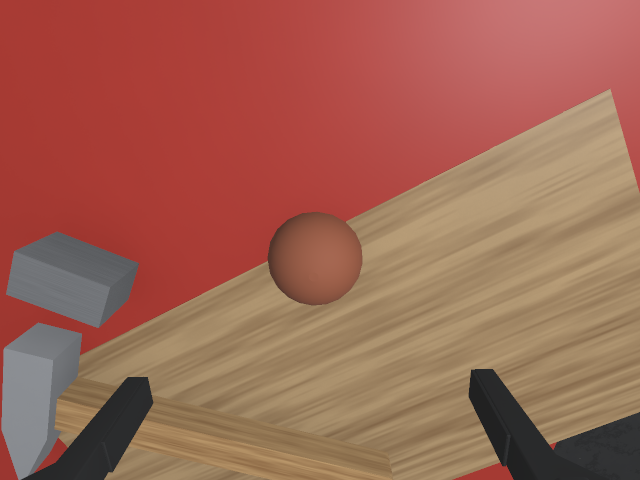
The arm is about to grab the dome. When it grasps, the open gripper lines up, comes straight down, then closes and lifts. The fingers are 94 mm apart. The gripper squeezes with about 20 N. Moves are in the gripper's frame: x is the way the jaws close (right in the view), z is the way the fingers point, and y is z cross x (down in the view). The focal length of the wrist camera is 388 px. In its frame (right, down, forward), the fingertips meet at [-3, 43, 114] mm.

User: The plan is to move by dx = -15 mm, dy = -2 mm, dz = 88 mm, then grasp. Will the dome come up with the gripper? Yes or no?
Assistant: No

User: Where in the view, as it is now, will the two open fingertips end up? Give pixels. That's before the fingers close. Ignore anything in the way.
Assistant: [195, 269] and [380, 263]

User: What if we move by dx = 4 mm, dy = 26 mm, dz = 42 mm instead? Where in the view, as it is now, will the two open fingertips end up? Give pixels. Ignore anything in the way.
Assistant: [214, 372] and [439, 367]

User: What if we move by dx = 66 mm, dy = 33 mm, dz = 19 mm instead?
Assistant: [366, 424] and [629, 419]

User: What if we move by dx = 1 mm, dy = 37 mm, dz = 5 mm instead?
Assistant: [178, 470] and [456, 466]

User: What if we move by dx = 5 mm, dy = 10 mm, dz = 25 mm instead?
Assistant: [199, 365] and [457, 359]

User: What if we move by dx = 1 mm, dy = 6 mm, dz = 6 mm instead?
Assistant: [165, 393] and [465, 386]

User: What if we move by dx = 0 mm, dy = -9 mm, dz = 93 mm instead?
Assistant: [225, 251] and [407, 245]

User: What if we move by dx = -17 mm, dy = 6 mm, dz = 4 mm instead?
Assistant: [108, 397] and [408, 390]
